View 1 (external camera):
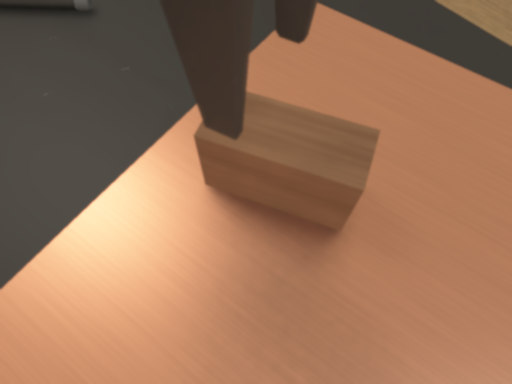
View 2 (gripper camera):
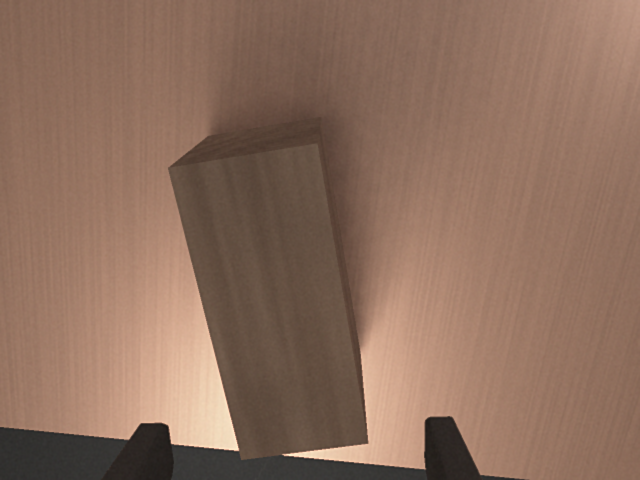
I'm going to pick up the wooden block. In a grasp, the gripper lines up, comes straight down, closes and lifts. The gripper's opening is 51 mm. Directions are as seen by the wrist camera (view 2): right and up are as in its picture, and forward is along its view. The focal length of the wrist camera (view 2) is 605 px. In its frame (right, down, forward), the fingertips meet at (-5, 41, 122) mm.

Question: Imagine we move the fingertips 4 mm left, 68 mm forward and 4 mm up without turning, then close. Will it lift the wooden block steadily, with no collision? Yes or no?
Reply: Yes
